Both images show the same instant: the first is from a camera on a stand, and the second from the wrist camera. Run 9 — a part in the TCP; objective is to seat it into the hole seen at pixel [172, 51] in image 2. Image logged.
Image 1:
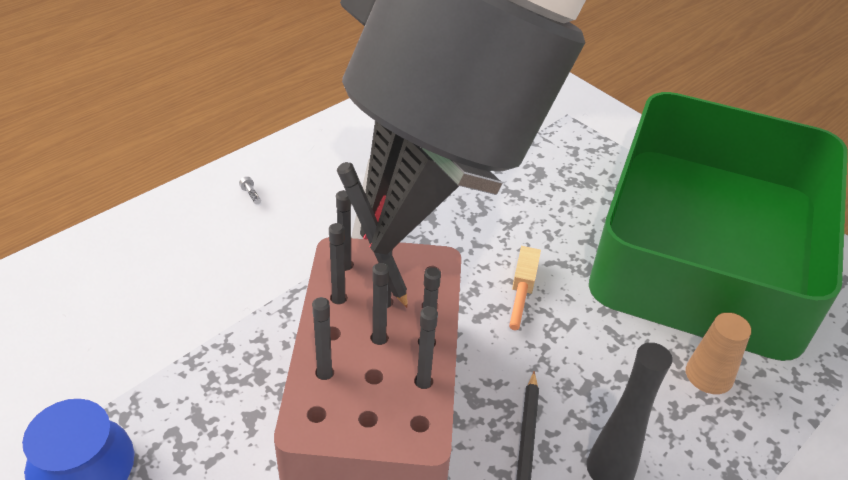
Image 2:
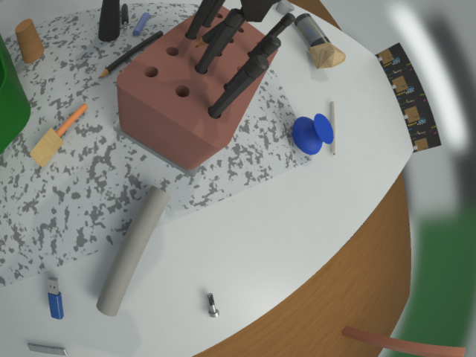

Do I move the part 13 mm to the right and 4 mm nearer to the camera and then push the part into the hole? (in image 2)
No. That move goes the wrong way. Swing the part's back end 18 degrees to the left and 6 degrees further from the camera, pivoting on its leading end. Move the part 13 mm to the left and 4 mm nearer to the camera. Then slide it straight in.
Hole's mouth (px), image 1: (430, 305)
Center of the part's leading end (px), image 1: (406, 307)
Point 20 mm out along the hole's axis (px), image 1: (432, 278)
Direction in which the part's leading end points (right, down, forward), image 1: [0.28, 0.70, 0.65]
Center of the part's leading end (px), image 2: (195, 47)
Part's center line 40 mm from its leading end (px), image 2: (241, 14)
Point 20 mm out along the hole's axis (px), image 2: (181, 28)
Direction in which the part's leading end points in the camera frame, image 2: [-0.72, 0.00, 0.70]
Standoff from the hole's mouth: 6 mm
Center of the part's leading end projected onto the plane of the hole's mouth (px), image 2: (192, 53)
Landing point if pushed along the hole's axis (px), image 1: (406, 315)
